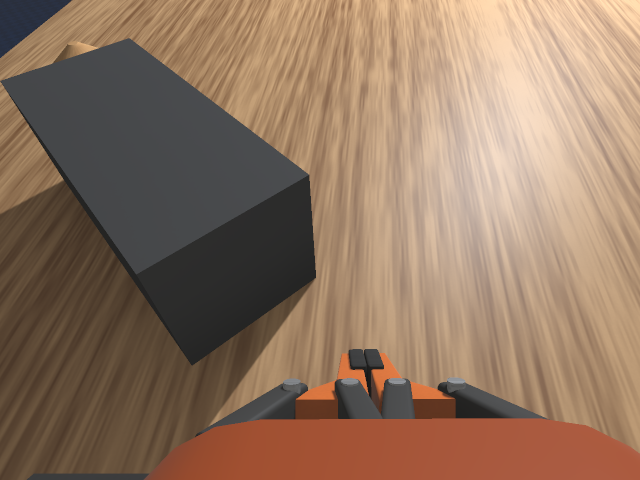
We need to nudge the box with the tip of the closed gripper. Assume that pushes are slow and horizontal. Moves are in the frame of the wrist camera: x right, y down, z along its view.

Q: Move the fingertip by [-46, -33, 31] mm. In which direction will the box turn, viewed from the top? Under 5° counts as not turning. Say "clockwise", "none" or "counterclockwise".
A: none
